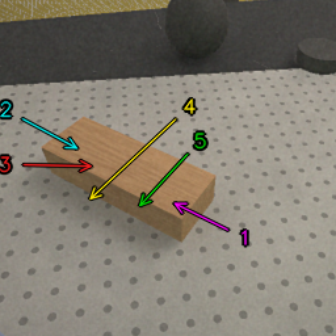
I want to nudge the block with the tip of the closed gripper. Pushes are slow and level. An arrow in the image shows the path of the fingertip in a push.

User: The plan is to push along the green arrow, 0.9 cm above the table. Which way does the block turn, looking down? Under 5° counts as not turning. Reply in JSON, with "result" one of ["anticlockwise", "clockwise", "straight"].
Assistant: {"result": "clockwise"}
